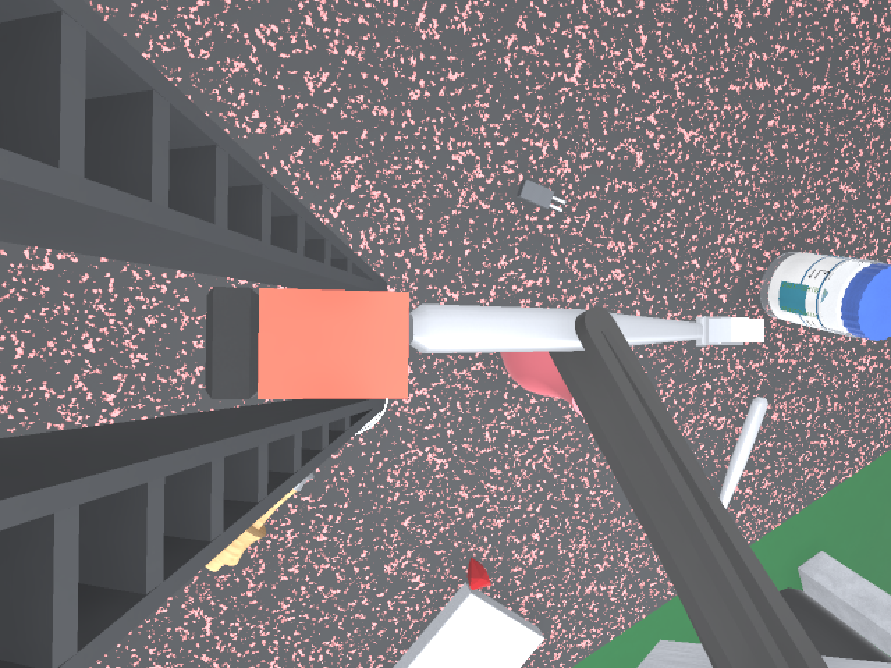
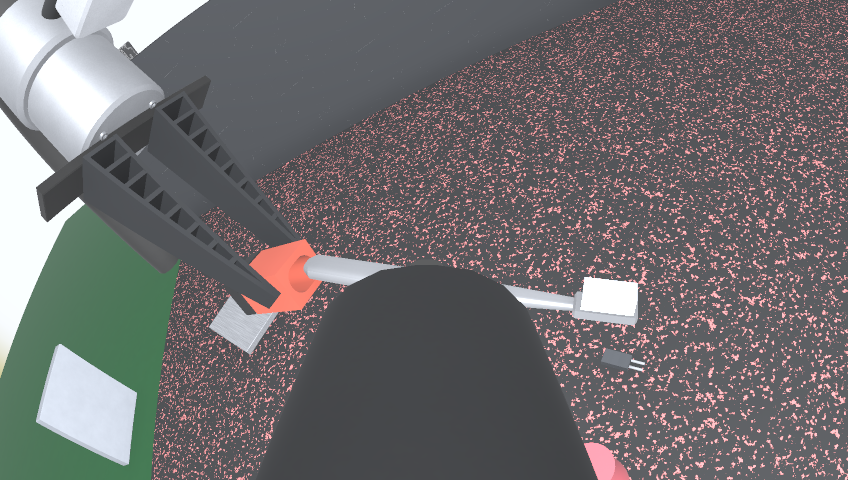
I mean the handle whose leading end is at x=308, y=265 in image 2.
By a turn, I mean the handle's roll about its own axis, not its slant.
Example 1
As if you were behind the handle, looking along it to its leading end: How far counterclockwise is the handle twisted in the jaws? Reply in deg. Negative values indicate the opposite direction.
20
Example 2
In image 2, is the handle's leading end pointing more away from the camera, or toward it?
away
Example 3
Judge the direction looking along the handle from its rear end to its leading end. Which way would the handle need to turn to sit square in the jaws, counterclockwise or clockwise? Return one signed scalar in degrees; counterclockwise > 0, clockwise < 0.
-20
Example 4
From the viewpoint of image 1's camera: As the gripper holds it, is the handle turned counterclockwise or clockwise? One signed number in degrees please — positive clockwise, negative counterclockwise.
20
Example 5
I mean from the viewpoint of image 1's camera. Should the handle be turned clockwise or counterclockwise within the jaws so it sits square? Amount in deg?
counterclockwise, 20 deg
